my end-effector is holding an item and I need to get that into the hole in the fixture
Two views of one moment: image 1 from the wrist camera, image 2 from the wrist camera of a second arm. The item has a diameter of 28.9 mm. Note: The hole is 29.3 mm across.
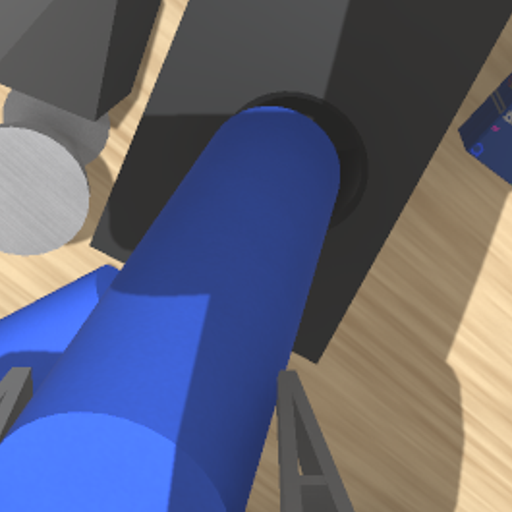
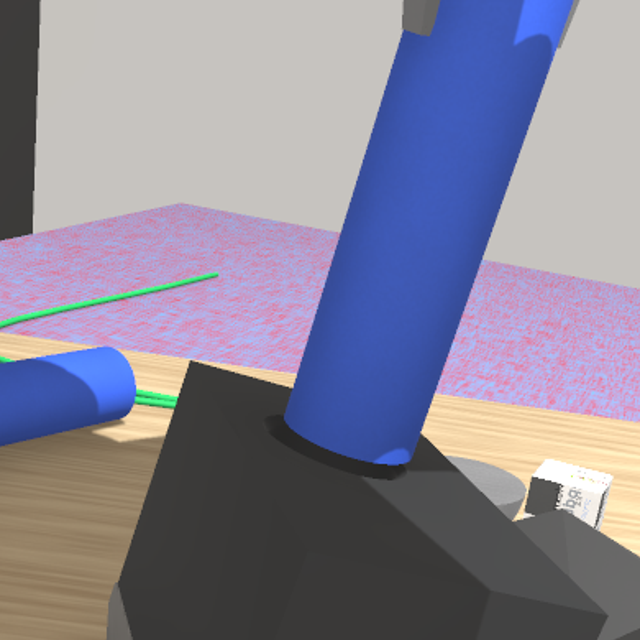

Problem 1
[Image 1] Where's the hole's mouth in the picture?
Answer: (291, 165)
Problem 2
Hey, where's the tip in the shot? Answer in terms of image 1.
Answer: (272, 171)
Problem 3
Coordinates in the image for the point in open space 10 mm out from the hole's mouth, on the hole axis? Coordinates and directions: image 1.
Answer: (281, 181)
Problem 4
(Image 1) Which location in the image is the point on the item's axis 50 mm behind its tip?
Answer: (222, 275)
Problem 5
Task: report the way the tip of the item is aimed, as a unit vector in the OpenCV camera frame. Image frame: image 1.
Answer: [0.20, -0.34, 0.92]
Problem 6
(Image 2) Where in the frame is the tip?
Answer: (348, 435)
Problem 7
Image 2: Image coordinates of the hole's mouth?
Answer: (335, 446)
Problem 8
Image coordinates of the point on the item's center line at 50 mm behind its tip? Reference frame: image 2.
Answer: (424, 207)
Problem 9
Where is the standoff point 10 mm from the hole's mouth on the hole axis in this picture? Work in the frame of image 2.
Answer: (351, 403)
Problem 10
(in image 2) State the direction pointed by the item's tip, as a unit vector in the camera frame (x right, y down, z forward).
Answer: [-0.30, 0.89, 0.33]
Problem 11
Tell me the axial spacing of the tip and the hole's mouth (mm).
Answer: 2 mm
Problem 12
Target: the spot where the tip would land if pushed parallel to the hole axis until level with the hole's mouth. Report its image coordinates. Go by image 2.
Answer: (344, 445)
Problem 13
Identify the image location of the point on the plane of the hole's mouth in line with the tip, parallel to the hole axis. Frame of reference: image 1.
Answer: (274, 168)
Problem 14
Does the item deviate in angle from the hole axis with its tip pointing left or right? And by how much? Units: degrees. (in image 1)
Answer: left, 3 degrees
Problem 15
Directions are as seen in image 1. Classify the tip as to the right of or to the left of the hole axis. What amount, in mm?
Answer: left, 4 mm
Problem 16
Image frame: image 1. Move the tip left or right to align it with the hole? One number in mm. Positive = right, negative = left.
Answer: 4
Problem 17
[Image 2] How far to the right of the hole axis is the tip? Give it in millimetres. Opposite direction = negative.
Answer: 2
